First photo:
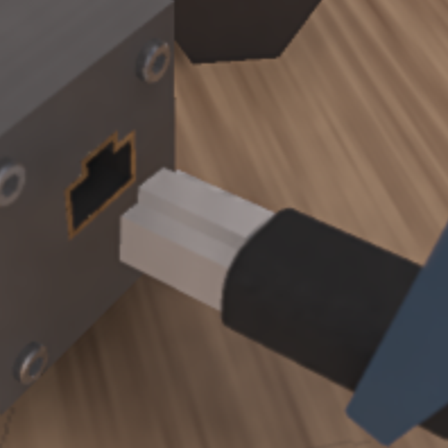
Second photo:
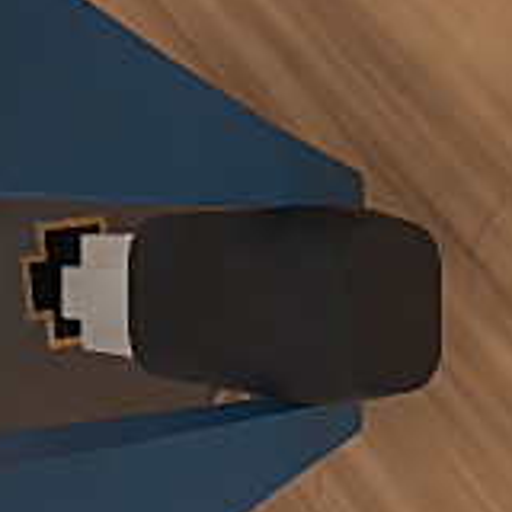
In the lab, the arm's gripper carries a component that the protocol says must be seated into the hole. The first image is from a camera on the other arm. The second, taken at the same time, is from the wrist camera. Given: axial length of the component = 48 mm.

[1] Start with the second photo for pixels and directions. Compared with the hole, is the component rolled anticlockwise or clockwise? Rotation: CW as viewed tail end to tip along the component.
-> Clockwise
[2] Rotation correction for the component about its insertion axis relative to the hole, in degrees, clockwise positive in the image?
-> -7
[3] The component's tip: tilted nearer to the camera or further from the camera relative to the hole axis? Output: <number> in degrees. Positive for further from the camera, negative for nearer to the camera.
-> 1
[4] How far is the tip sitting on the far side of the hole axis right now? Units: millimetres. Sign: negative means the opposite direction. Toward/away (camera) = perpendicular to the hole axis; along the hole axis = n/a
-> 0.1
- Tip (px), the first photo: (147, 213)
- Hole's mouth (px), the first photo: (101, 184)
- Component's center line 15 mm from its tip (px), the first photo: (254, 264)
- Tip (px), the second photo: (108, 291)
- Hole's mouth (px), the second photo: (77, 281)
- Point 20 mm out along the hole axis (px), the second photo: (166, 290)
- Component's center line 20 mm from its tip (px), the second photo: (204, 297)
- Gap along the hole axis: 7.7 mm
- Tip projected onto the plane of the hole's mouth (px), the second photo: (77, 288)
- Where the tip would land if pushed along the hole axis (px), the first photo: (98, 187)
